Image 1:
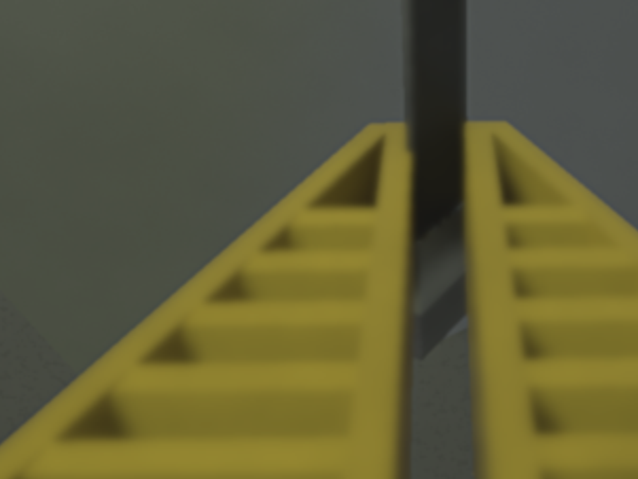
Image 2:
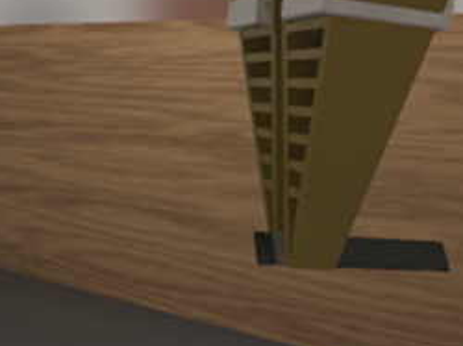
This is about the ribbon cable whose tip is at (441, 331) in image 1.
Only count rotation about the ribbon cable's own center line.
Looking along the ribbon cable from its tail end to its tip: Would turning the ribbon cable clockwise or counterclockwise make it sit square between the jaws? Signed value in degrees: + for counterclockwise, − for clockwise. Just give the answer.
+32
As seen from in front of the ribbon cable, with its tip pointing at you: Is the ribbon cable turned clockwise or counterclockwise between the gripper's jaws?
counterclockwise
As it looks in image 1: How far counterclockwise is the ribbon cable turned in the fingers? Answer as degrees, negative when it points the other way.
-32
